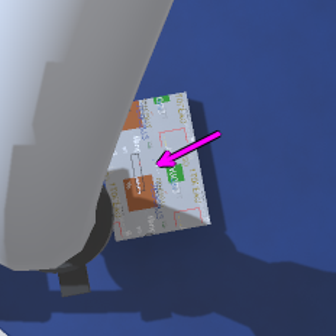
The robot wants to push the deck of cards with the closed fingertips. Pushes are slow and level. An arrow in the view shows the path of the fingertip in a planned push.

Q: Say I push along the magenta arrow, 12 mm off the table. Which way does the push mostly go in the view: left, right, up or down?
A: left

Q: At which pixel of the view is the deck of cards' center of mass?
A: (150, 167)

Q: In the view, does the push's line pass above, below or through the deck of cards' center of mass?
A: Through it

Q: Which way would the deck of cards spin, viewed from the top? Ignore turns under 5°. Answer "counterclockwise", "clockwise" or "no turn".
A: no turn
